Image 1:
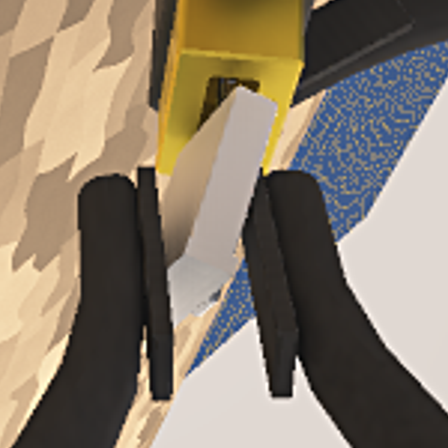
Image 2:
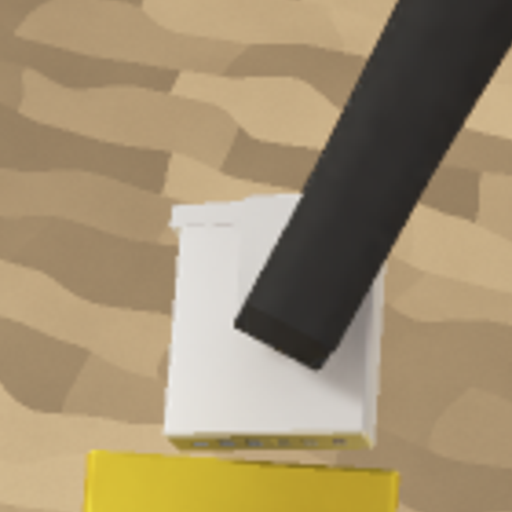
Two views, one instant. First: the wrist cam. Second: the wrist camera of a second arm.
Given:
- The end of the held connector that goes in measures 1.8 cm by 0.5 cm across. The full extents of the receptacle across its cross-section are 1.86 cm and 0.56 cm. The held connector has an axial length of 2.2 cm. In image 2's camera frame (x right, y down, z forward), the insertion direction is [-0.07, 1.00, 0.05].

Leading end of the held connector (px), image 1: x=226, y=129
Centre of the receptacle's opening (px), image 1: x=223, y=123
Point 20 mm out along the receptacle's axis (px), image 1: x=217, y=282
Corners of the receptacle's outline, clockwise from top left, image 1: x=209, y=75, x=261, y=80, x=236, y=167, x=189, y=162
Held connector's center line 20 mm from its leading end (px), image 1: x=178, y=283
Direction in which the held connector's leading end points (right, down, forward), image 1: [0.31, -0.82, 0.47]
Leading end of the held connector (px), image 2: x=267, y=442
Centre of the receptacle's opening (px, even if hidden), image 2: x=242, y=463
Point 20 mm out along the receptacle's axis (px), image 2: x=260, y=235
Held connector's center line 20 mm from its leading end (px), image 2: x=283, y=228
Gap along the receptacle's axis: 2 mm
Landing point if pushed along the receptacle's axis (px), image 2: x=266, y=465
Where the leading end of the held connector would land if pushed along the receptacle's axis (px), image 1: x=227, y=114
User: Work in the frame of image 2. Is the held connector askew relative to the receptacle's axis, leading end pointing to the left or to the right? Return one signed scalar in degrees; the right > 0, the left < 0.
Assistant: 0
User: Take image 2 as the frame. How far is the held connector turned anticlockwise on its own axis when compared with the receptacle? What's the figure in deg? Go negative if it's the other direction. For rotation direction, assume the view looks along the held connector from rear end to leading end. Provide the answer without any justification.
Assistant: -15
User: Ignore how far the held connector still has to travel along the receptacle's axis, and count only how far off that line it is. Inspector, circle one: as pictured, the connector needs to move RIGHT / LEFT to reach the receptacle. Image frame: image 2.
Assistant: Left
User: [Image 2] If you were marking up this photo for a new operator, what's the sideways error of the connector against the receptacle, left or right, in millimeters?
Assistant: Right, 2 mm
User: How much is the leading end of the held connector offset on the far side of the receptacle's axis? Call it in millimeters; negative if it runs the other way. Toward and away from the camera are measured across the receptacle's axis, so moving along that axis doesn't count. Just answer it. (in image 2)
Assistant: 0
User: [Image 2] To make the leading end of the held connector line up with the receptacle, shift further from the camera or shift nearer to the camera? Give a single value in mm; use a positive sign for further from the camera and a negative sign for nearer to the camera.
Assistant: 0
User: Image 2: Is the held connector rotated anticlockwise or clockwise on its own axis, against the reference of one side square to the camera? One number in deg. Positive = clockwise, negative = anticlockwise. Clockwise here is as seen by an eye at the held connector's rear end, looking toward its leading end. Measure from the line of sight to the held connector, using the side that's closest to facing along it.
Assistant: 15
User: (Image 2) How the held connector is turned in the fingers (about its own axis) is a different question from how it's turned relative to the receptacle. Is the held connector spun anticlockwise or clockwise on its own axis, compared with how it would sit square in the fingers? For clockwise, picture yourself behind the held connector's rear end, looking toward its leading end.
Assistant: Clockwise
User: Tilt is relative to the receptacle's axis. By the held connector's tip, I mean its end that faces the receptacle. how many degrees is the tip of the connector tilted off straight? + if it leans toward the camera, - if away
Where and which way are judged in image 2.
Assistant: +13°
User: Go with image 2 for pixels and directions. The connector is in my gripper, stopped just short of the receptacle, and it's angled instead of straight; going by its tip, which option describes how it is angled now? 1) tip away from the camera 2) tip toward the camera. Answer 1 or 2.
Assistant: 2
